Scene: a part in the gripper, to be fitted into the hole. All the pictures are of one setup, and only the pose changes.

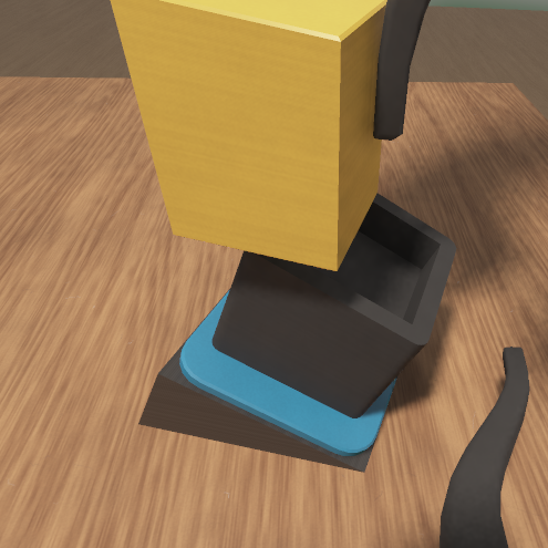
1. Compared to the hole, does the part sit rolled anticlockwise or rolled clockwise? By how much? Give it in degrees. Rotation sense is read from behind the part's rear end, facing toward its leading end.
3 deg anticlockwise
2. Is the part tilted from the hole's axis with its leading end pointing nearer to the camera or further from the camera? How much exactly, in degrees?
1 deg nearer
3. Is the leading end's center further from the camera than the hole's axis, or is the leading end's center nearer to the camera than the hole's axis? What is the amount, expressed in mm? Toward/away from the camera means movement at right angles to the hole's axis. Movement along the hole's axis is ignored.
15.0 mm nearer
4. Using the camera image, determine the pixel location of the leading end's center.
(287, 212)
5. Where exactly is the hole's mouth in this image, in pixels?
(369, 244)
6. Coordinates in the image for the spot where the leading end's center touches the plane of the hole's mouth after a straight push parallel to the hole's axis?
(279, 231)

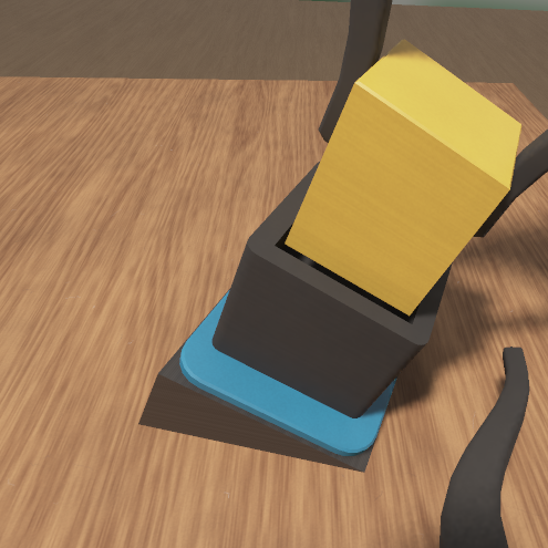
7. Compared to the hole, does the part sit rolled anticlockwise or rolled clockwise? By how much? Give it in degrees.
0 deg
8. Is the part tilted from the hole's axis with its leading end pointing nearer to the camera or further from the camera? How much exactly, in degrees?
0 deg
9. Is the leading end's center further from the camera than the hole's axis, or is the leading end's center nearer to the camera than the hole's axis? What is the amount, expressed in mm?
0.0 mm
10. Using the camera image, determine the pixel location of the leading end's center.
(369, 244)
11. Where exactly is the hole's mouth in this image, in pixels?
(369, 244)
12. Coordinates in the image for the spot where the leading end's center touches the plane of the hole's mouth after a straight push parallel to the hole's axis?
(369, 244)

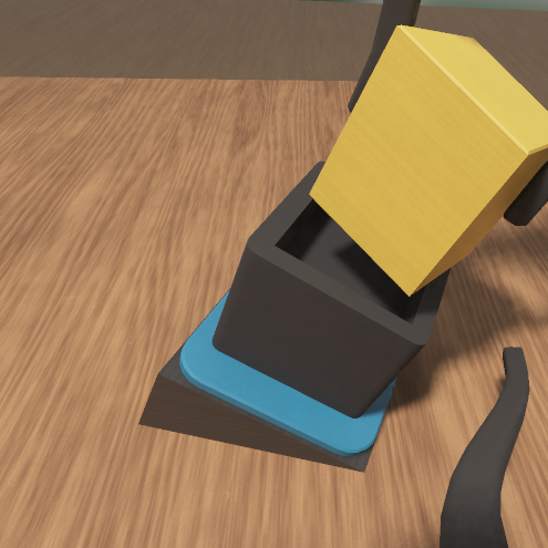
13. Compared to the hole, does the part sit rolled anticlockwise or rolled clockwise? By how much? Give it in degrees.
21 deg clockwise
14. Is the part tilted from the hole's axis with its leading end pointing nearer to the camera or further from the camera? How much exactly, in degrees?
2 deg nearer
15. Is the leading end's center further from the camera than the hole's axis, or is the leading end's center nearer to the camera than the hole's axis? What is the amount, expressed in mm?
3.3 mm further
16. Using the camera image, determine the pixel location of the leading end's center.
(396, 228)
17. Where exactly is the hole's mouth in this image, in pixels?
(369, 244)
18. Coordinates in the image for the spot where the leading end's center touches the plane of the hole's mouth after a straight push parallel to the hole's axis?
(384, 247)

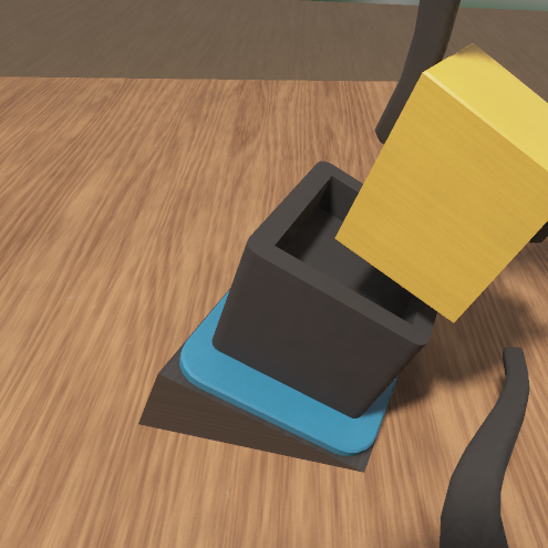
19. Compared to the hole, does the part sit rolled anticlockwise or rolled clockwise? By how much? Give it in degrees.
7 deg clockwise
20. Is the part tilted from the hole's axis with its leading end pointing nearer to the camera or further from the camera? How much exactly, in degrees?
0 deg
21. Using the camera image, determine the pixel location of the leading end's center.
(418, 248)
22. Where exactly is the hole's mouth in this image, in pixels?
(369, 244)
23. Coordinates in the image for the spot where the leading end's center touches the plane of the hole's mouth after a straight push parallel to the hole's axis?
(404, 268)
